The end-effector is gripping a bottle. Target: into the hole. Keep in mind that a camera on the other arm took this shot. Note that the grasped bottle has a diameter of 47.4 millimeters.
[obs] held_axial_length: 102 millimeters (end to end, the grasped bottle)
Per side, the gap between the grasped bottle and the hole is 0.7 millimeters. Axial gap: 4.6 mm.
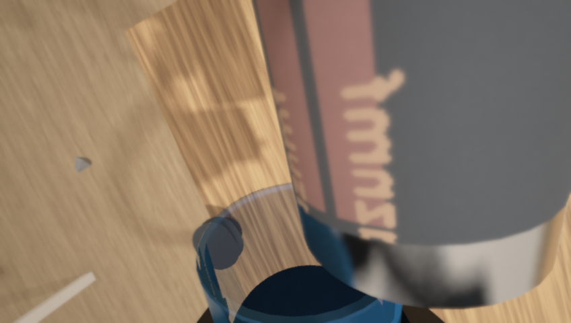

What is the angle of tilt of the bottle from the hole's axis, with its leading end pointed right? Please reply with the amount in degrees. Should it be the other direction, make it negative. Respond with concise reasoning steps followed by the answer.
Leading end at (406, 222)
30 mm back along its center line: (400, 90)
If it were straight, that would be at (419, 88)
The difference has a component of 18.2 px left
At about 5.85 px/mm, that's 18.2 / 5.85 = 3.1 mm
Its tail end leans asin(3.1 / 30) = 6° that way, so its leading end points right
Final answer: 6
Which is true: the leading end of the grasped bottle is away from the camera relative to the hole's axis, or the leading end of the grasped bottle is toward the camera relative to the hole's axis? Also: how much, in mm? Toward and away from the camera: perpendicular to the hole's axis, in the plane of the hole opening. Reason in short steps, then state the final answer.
Leading end at (406, 222), hole at (297, 228)
Gap along the axis ≈ 4.6 mm
Pushed straight in, it lands at (405, 238)
Its miss has a component of 4.3 px toward the camera
Scale that way ≈ 2.64 px/mm
Offset = 4.3 / 2.64 = 1.6 mm
Final answer: Toward, 1.6 mm
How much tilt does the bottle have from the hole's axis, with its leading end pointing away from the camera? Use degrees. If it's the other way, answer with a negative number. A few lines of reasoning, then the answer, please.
Leading end at (406, 222)
30 mm back along its center line: (400, 90)
If it were straight, that would be at (419, 88)
The difference has a component of 1.4 px away from the camera
At about 1.5 px/mm, that's 1.4 / 1.5 = 0.9 mm
Its tail end leans asin(0.9 / 30) = 2° that way, so its leading end points toward the camera
Final answer: -2
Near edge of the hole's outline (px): (276, 315)
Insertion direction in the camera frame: [0.11, 0.91, 0.40]
